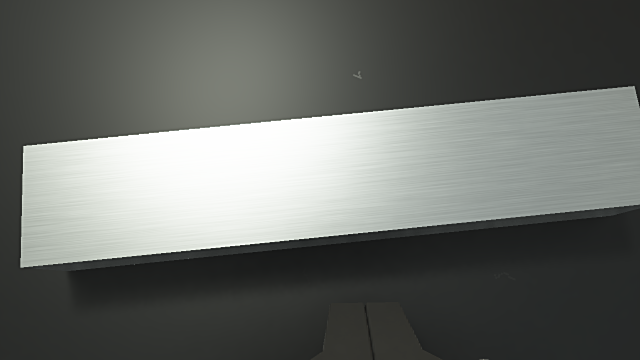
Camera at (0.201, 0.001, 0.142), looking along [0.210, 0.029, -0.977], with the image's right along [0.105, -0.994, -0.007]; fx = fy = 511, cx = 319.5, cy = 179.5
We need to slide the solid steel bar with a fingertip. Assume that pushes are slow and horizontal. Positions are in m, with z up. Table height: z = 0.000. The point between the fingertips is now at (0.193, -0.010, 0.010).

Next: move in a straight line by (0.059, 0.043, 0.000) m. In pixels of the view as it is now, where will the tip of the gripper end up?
(228, 92)

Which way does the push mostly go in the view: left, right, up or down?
up

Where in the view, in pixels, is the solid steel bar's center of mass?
(336, 183)

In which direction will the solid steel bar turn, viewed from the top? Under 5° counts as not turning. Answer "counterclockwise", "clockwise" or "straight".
clockwise
